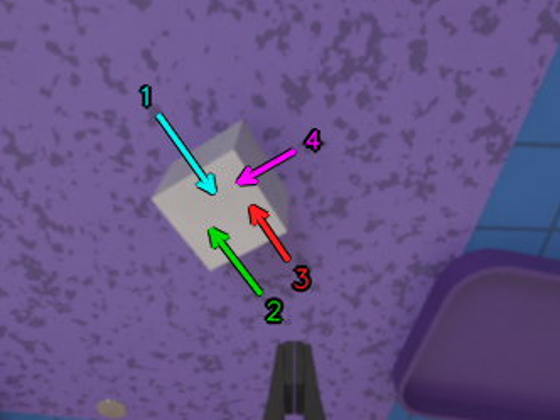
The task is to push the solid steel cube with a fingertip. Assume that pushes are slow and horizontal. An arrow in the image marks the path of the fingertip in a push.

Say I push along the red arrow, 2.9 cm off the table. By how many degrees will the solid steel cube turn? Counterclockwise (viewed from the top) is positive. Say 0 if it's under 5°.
13
